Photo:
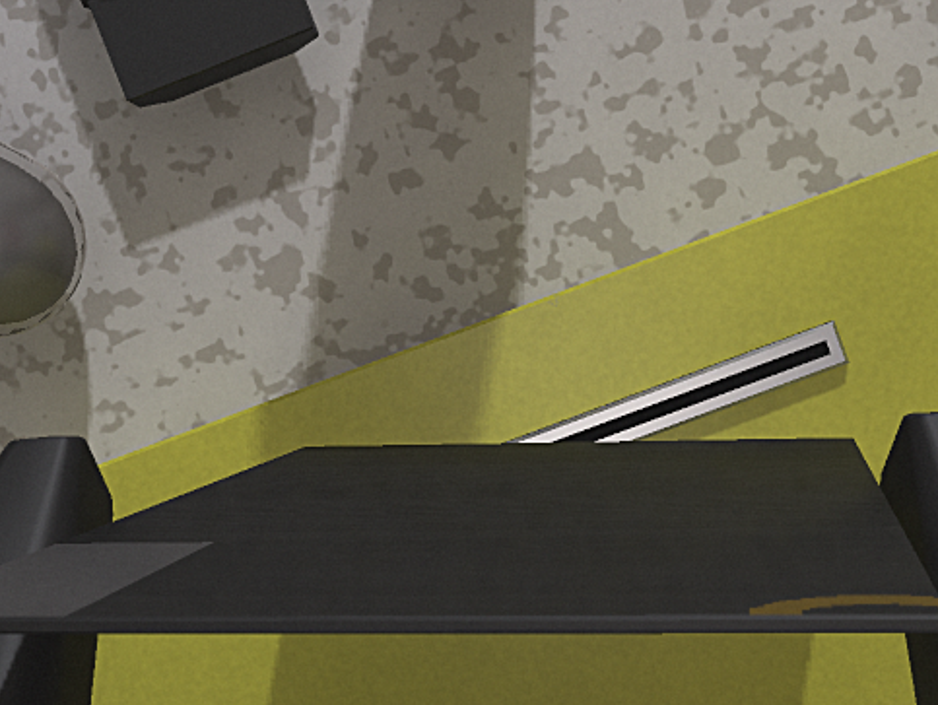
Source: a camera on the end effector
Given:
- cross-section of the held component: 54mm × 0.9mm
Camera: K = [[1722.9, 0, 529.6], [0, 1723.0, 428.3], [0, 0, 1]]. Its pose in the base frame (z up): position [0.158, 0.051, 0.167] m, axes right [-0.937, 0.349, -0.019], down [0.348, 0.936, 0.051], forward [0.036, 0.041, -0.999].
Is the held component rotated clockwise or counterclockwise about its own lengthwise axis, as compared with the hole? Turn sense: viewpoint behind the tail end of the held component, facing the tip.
Clockwise

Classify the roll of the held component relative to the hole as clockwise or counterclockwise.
Clockwise

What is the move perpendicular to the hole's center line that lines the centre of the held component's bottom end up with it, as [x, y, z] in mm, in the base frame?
[-0.2, -0.1, 0.0]

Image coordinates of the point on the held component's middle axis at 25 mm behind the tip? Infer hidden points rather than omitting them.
[541, 476]

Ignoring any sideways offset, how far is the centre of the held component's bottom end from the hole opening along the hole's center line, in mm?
Hard to tell when looking along the axis: probably 0 to 11 mm. A look from the side would settle it.

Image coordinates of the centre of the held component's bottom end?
[573, 446]

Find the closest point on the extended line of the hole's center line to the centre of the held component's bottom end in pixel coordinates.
[574, 444]

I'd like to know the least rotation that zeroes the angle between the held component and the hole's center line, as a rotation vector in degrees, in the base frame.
[0, -7, 0]

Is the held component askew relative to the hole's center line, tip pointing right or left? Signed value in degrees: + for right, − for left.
6.5

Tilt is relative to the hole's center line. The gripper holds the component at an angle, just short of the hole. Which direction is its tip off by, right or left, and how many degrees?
Right, 6.5 degrees

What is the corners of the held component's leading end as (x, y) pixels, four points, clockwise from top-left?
[319, 446], [838, 437], [838, 446], [319, 455]

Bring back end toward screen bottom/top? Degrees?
Toward screen top, 2.4°

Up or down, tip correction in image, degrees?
Down 2.4°

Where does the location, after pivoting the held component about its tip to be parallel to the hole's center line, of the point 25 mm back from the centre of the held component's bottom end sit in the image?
[575, 464]

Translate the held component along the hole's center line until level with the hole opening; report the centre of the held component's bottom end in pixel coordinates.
[573, 443]

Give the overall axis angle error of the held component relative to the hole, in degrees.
7.0
